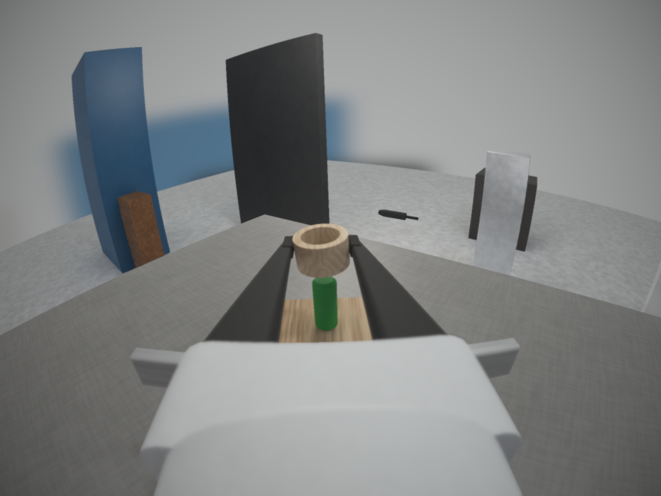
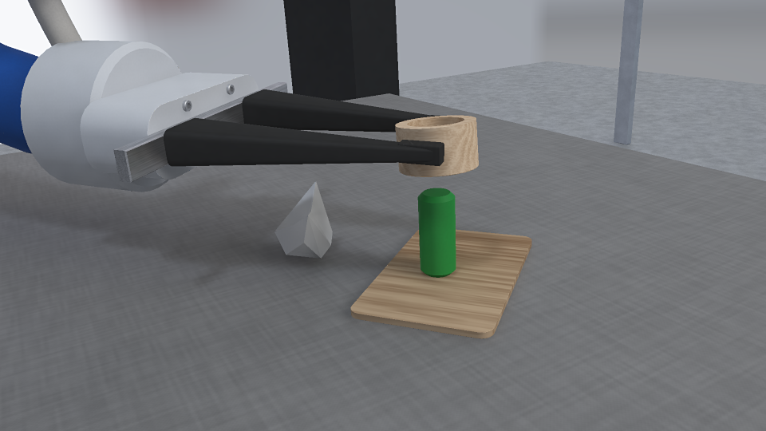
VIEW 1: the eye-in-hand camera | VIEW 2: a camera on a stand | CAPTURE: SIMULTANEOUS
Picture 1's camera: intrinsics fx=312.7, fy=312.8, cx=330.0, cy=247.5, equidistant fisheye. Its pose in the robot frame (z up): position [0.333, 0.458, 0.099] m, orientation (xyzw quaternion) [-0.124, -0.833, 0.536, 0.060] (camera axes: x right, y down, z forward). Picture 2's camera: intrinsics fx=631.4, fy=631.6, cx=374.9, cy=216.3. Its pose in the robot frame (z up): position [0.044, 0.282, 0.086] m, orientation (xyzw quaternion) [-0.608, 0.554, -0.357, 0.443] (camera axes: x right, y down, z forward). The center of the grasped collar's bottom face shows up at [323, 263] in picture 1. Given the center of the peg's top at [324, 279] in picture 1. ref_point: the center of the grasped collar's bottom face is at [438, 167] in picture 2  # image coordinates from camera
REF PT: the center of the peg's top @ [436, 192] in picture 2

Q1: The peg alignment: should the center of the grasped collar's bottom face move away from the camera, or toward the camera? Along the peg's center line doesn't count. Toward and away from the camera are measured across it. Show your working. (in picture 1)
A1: Picture 1: leading end at [323, 263], peg at [324, 279]
Picture 2: leading end at [438, 167], peg at [436, 192]
Let g be the gap along the axis, d the offset away from picture 1's camera, and s the offset to the right in picture 1
s ≈ 0.1 mm
In picture 1 it looks 9.9 mm out along the axis: 0.86 g + 0.51 d = 9.9
In picture 2 it looks 1.2 mm across the axis (right is positive): 0.96 d - 0.28 s = 1.2
Solving: g = 10.8 mm, d = 1.3 mm
So: Toward
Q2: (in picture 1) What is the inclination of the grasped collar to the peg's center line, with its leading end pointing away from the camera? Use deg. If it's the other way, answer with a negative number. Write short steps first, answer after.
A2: Leading end at [323, 263]
10 mm back along its center line: [321, 248]
If it were straight, that would be at [322, 248]
The difference has a component of 0.5 px toward the camera
At about 0.7 px/mm, that's 0.5 / 0.7 = 0.7 mm
Its top leans asin(0.7 / 10) = 4° that way, so its leading end points away from the camera
So: +4
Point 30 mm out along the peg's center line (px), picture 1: [322, 234]
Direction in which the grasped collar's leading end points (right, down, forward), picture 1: [0.09, 0.87, 0.48]
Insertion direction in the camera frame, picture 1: [0.03, 0.91, 0.42]
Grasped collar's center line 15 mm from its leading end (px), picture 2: [436, 131]
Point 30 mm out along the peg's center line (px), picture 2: [434, 121]
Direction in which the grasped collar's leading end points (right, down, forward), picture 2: [0.10, 0.96, 0.28]
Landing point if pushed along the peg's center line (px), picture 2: [439, 192]
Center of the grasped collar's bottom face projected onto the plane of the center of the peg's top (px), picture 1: [324, 278]
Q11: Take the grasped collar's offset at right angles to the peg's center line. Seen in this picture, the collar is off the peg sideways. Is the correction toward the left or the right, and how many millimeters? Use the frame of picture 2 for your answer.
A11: Toward the left, 1.2 mm
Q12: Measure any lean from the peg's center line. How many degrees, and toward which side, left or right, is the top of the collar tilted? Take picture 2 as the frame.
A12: 3 degrees, left
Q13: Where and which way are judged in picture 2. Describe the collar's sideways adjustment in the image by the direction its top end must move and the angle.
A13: Right, 3°
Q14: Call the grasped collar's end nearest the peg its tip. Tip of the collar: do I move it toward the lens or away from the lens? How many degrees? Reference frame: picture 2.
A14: Away from the lens, 4°
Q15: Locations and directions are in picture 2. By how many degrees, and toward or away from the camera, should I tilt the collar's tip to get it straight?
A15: 4 degrees, away from the camera.
